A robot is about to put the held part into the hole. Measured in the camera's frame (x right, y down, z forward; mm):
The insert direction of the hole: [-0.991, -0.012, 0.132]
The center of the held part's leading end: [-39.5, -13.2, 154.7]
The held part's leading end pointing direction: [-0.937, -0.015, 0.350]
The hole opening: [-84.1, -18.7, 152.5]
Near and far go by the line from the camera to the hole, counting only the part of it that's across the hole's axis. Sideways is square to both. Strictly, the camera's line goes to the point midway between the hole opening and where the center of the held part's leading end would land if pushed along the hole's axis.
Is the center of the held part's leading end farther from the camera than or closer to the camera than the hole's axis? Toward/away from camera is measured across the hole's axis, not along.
Farther
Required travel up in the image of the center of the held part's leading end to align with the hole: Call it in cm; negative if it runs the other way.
0.59
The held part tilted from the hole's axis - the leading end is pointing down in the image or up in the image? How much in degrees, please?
1.1° down
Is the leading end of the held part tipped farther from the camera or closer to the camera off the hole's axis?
Farther
